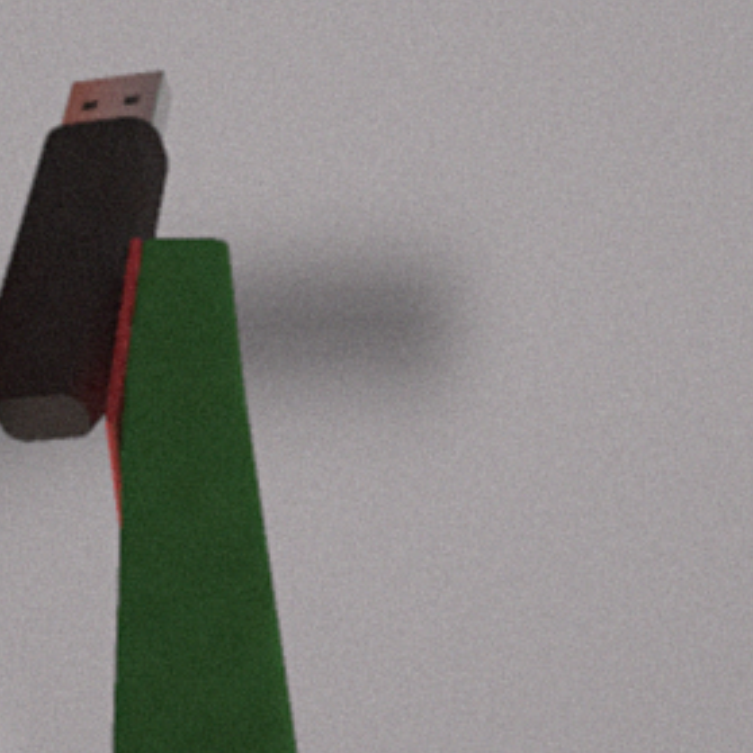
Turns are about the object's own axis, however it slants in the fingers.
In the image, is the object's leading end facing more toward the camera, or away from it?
Away

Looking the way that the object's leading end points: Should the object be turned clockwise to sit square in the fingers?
Yes
